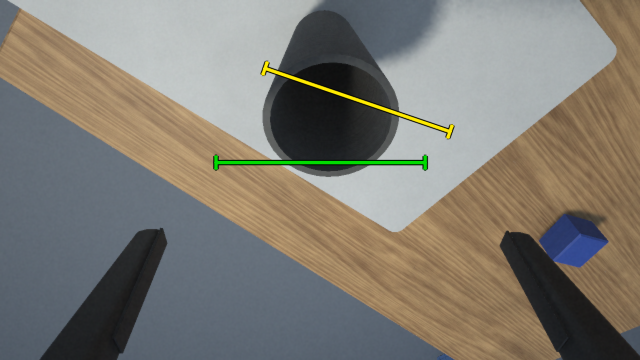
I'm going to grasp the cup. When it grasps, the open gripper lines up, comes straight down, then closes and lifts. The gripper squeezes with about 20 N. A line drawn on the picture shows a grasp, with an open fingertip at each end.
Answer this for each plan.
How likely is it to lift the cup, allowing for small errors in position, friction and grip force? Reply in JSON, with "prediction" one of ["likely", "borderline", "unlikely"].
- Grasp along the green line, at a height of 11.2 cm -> {"prediction": "unlikely"}
